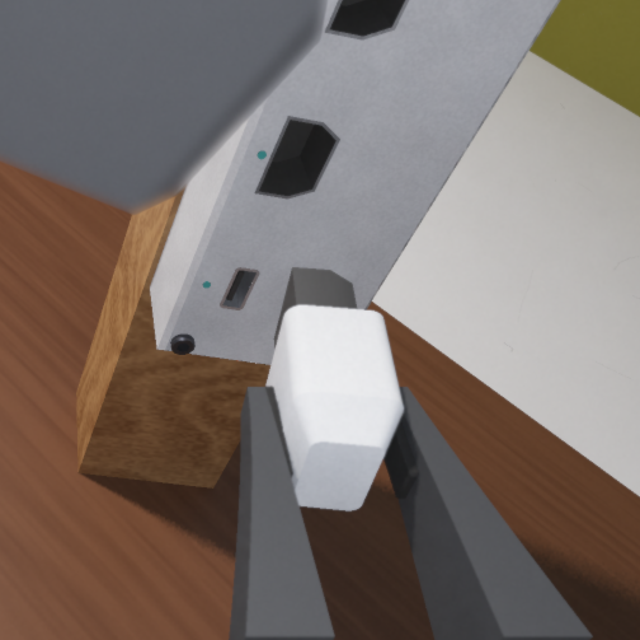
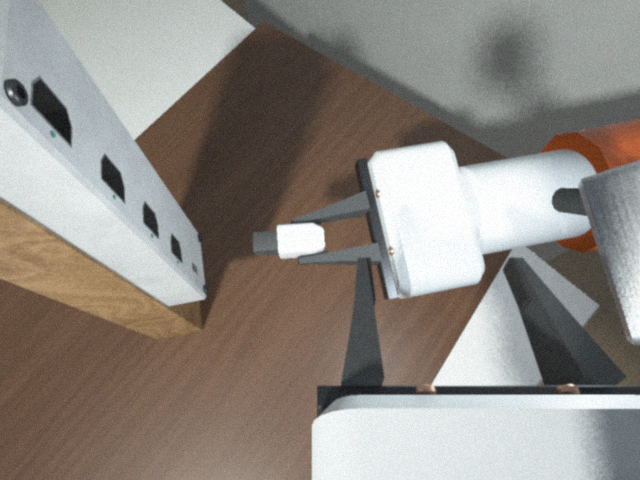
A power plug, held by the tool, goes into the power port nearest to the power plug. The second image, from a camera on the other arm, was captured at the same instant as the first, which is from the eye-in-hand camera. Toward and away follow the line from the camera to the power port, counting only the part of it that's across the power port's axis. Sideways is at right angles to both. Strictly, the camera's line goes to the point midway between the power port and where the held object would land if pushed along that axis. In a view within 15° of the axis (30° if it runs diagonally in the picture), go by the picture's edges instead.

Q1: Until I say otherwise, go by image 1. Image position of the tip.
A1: (313, 305)

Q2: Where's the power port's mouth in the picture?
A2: (298, 161)

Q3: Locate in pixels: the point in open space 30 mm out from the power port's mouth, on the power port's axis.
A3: (329, 245)

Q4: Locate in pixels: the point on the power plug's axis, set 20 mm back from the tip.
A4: (323, 383)

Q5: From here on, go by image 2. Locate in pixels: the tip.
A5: (254, 244)

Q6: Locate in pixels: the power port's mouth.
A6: (176, 247)

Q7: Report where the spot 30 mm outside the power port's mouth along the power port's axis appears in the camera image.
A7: (228, 238)

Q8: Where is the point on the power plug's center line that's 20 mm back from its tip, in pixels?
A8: (288, 241)

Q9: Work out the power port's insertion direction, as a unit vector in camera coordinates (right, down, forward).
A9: [-0.98, 0.19, -0.08]

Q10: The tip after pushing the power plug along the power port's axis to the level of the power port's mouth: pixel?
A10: (179, 258)

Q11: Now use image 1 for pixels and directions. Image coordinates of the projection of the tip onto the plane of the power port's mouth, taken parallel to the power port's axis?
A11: (271, 174)

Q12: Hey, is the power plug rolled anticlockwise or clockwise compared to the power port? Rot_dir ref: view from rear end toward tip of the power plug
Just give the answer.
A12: anticlockwise

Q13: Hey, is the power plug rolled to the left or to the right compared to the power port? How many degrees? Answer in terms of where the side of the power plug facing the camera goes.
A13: 11° left

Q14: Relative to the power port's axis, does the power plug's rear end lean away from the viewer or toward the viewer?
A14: toward

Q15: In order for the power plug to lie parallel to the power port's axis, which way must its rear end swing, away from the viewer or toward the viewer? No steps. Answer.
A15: away

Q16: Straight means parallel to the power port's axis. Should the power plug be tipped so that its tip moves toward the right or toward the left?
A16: Its tip should move toward the left.

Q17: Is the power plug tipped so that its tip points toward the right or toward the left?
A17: Its tip points toward the right.

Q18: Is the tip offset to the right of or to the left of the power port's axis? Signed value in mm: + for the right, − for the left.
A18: -6.4

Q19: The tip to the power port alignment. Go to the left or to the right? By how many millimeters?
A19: 6.4 mm right

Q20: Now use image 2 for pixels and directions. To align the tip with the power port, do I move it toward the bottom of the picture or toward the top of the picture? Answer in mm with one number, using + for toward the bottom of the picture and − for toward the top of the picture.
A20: -6.1

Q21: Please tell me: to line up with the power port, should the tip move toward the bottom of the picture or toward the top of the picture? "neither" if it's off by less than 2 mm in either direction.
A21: up

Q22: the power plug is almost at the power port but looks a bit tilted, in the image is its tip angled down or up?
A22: its tip is angled up.

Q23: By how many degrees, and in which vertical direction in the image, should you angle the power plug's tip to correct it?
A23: 7° down

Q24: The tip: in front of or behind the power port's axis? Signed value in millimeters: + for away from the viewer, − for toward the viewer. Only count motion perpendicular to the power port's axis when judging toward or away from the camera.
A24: 2.2

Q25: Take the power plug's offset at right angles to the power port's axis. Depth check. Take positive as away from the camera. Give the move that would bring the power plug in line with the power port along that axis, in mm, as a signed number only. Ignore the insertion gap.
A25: -2.2
